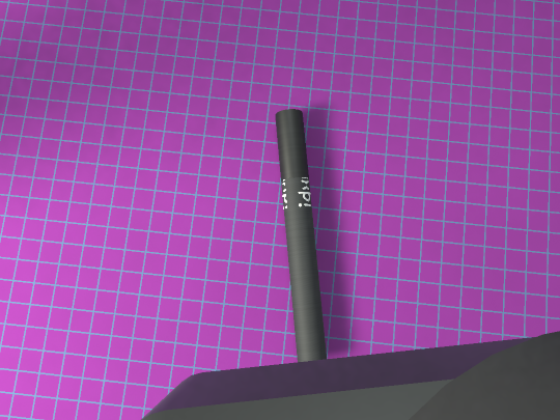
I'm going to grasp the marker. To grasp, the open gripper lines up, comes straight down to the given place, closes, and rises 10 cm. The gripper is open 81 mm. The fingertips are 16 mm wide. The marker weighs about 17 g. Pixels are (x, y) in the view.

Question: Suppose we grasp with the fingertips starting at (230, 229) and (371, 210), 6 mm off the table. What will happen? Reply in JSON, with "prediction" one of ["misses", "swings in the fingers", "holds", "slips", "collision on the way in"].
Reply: {"prediction": "holds"}
